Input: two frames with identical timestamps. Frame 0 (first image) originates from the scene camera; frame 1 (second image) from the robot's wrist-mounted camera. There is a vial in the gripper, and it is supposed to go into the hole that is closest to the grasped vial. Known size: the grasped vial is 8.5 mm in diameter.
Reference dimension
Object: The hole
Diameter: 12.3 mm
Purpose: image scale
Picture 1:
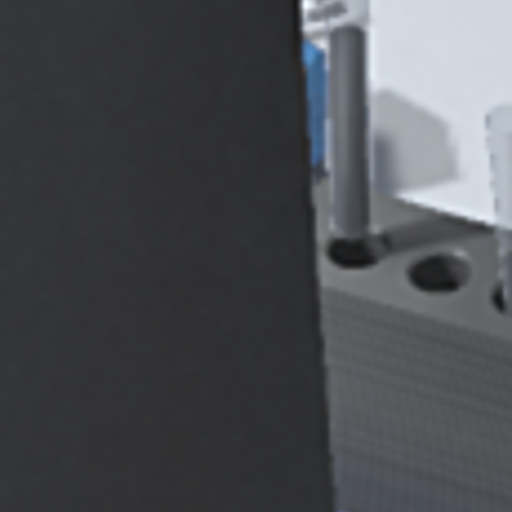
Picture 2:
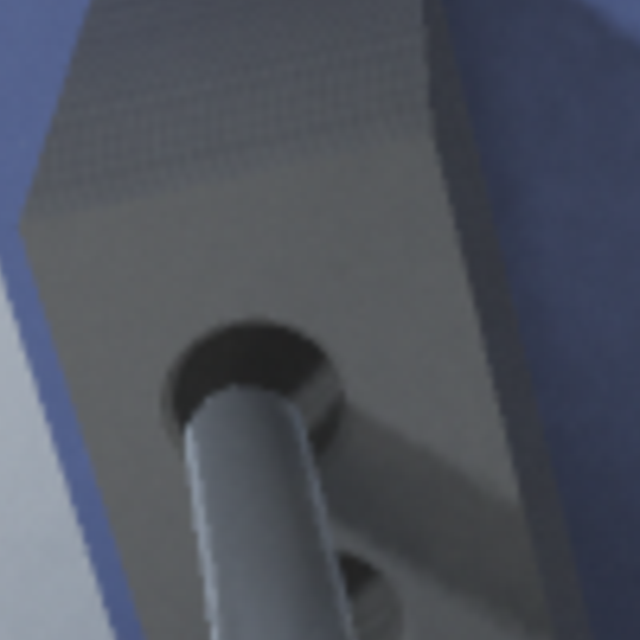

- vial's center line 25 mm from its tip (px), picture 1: [349, 124]
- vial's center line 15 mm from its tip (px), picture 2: [266, 546]
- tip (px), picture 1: [351, 228]
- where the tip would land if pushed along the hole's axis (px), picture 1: [353, 248]
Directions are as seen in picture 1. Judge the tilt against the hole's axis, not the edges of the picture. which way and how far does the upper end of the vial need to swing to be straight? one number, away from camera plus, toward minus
-5°
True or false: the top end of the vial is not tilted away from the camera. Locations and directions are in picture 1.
False
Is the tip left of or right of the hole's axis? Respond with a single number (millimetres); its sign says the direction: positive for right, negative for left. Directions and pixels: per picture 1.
-1
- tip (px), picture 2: [244, 434]
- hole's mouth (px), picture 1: [358, 247]
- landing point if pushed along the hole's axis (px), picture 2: [247, 400]
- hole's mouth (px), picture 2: [258, 406]
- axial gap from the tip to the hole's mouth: 5 mm
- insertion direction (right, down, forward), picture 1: [0.04, 0.75, 0.66]
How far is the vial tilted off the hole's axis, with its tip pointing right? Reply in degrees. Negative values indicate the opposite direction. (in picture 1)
-6
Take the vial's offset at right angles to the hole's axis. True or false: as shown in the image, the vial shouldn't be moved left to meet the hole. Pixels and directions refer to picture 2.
True
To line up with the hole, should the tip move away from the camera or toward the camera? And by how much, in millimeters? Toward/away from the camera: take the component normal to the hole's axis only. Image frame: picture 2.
0 mm
